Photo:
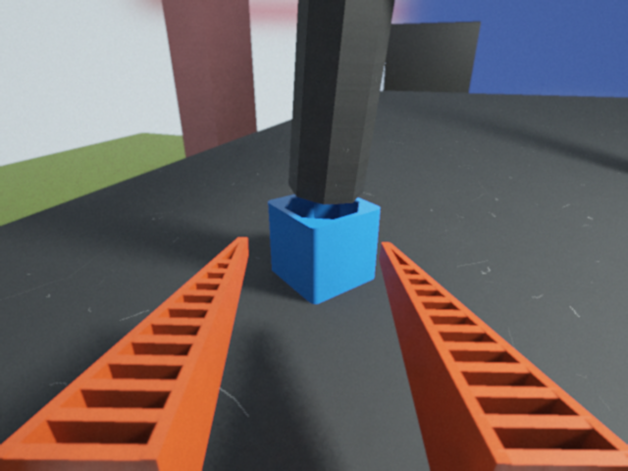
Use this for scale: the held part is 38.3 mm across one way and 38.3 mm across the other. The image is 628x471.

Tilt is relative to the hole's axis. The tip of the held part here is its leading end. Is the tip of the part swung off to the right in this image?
No.
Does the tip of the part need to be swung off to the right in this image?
Yes.
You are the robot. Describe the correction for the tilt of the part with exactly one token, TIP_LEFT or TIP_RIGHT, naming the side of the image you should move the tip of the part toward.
TIP_RIGHT
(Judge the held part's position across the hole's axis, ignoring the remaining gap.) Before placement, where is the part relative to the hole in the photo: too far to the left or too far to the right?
It's too far to the right.
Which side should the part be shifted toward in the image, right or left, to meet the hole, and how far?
Left, 1.5 mm
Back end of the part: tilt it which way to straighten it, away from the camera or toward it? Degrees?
Away from the camera, 5°
